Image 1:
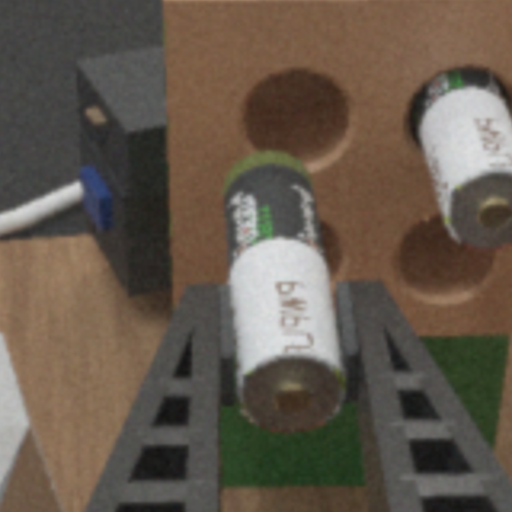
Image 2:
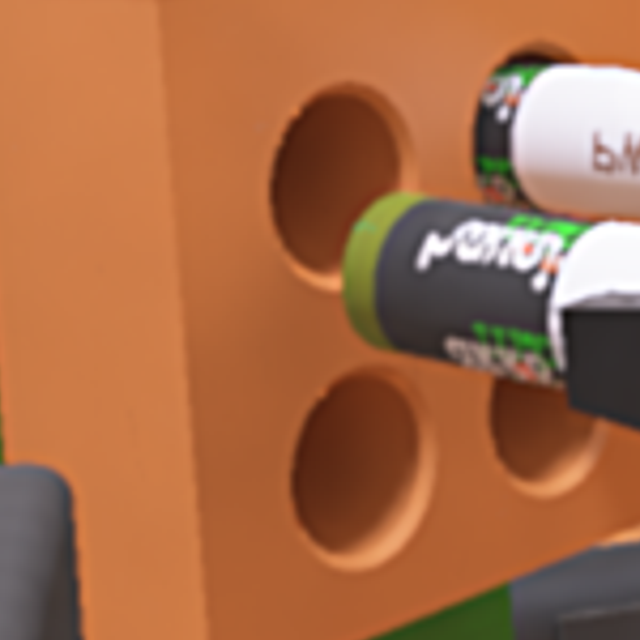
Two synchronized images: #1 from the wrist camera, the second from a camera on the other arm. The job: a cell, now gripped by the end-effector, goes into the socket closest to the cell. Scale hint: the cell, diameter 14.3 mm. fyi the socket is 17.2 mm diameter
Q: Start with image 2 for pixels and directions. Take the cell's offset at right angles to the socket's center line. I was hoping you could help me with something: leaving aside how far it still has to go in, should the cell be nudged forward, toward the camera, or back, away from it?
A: back
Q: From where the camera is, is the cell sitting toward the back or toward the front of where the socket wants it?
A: front
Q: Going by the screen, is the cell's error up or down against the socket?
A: The error is down on the screen.
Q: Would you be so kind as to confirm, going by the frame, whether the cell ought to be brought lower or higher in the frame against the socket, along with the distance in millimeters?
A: Higher, 7.2 mm
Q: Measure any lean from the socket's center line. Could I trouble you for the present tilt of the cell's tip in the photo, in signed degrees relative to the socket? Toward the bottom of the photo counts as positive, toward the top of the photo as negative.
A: -2°
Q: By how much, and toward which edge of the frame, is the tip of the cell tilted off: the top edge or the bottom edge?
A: 2° toward the top edge
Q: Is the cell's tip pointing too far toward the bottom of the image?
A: No
